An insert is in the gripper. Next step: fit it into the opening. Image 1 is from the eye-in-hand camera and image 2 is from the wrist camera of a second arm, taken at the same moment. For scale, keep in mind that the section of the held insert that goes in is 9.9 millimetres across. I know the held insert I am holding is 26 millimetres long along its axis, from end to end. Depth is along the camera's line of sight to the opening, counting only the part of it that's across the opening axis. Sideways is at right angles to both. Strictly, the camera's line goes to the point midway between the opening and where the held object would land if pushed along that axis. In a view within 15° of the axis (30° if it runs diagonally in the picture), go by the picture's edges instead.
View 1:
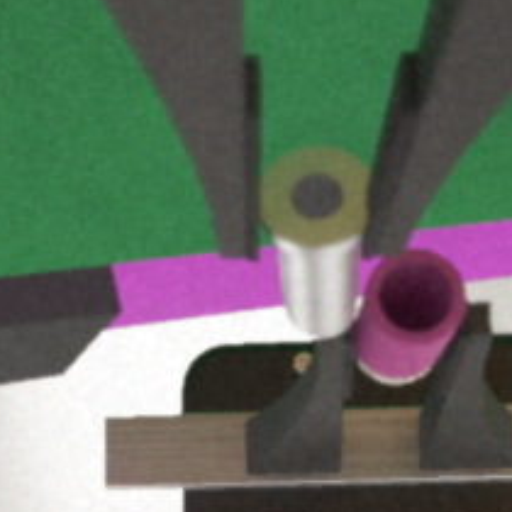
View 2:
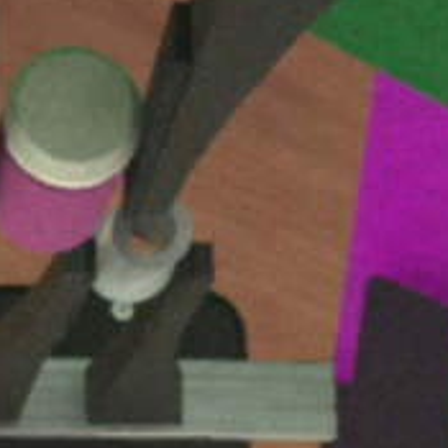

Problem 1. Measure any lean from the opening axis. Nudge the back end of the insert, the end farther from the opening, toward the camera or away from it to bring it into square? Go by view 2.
Toward the camera

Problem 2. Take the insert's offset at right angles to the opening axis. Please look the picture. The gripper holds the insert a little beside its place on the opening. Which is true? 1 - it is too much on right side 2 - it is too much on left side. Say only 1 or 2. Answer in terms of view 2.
1

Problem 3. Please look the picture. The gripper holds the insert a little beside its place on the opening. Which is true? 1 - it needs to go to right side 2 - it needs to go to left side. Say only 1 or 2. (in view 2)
2

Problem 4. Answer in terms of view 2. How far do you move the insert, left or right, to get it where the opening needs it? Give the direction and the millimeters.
13.2 mm left
